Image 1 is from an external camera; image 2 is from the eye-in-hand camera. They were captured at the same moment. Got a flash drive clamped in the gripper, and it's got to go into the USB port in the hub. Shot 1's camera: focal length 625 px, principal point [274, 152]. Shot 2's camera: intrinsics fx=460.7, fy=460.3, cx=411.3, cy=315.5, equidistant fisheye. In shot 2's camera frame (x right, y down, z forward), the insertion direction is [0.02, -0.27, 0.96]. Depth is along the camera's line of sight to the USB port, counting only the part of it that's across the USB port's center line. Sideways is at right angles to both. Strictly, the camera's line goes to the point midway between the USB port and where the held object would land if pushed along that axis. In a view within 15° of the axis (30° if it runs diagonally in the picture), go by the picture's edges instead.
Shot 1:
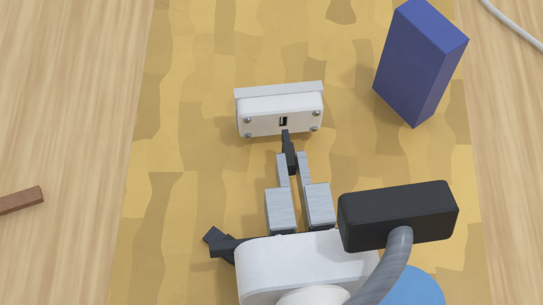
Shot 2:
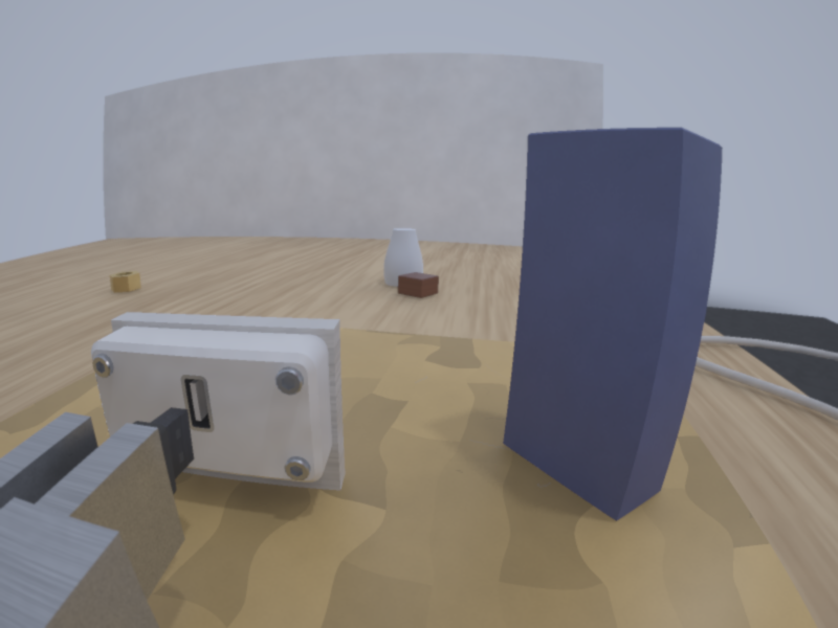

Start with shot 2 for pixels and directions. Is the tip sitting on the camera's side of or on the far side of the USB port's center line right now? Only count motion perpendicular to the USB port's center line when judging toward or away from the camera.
far side
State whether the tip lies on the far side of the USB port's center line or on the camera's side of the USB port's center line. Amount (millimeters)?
far side, 2.1 mm
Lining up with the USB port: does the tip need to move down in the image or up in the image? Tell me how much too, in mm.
up, 2.1 mm
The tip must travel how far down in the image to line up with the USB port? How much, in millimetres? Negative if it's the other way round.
-2.1
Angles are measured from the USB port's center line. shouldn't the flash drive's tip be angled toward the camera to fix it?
yes
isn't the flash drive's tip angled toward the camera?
no
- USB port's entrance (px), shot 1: [283, 121]
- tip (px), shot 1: [284, 134]
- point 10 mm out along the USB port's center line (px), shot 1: [285, 133]
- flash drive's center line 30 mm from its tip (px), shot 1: [291, 169]
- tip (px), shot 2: [182, 433]
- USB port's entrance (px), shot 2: [197, 404]
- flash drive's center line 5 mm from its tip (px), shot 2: [172, 442]
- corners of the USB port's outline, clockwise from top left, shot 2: [183, 378], [203, 379], [211, 429], [192, 426]
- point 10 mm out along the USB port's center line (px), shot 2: [178, 424]
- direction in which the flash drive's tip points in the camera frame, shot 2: [0.01, -0.16, 0.99]
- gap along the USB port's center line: 8.8 mm
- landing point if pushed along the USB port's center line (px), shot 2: [199, 415]
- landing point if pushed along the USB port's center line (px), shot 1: [282, 123]
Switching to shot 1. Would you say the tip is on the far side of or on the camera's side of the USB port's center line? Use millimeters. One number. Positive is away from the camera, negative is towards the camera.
2.9
